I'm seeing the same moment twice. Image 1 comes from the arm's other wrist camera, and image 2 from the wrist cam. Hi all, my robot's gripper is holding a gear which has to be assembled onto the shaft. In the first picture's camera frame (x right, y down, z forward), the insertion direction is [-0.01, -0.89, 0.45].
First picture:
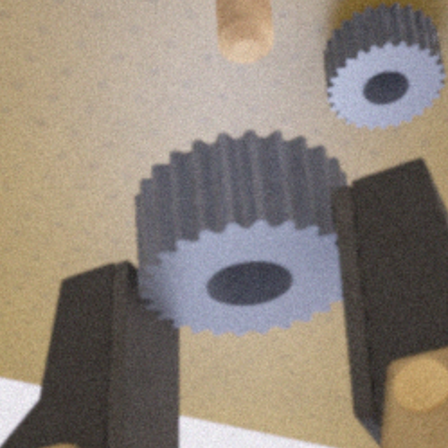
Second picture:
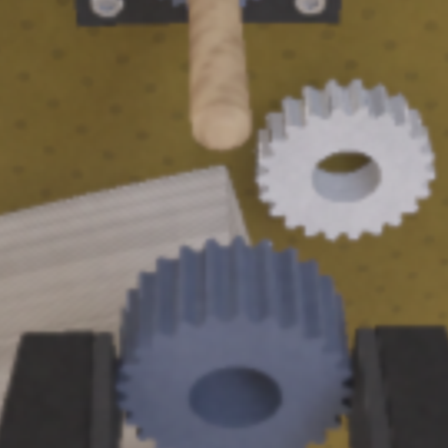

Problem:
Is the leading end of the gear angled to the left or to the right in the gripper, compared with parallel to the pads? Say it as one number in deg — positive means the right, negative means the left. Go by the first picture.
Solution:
-1
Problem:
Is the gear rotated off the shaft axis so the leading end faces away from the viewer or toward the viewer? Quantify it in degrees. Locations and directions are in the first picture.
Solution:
4° toward
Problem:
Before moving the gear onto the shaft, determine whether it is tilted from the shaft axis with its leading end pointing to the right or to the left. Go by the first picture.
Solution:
left
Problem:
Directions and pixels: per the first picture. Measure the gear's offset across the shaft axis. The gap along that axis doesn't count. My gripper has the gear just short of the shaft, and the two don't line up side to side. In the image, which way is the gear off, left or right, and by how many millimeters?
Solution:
Left, 1.7 mm
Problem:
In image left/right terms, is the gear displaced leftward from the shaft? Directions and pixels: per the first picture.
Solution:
Yes
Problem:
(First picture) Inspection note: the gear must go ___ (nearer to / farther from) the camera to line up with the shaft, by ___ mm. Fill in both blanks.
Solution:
Farther from, 3.5 mm
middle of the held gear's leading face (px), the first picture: [240, 199]
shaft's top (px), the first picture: [246, 51]
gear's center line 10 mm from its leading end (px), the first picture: [248, 278]
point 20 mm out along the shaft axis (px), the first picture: [254, 176]
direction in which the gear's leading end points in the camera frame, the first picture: [-0.06, -0.92, 0.39]
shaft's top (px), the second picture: [222, 136]
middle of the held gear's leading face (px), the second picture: [233, 321]
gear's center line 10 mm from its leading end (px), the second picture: [235, 392]
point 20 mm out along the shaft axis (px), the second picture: [228, 255]
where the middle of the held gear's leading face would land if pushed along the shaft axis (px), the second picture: [224, 160]
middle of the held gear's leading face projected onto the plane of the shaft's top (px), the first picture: [230, 30]
